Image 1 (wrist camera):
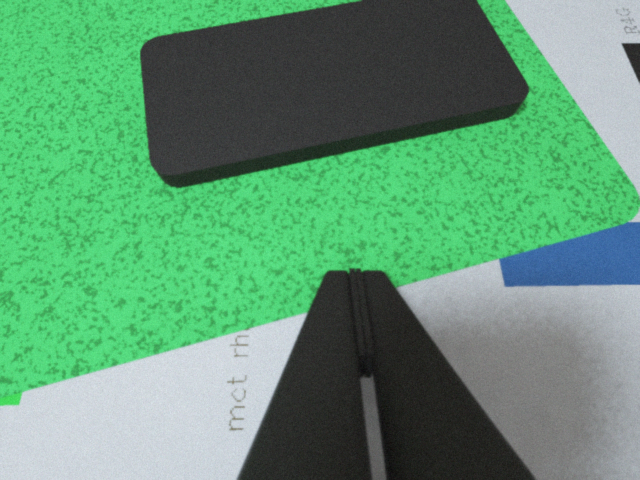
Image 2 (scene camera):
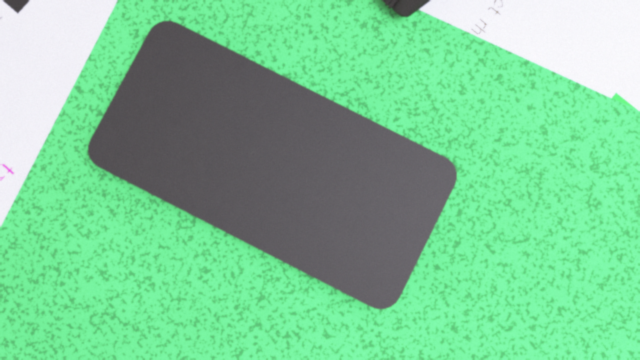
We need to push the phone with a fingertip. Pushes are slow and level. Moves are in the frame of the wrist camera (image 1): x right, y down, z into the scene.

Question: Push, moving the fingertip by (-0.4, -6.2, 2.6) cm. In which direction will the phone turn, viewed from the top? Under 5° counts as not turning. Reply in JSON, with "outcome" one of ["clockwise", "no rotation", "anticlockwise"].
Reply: {"outcome": "no rotation"}
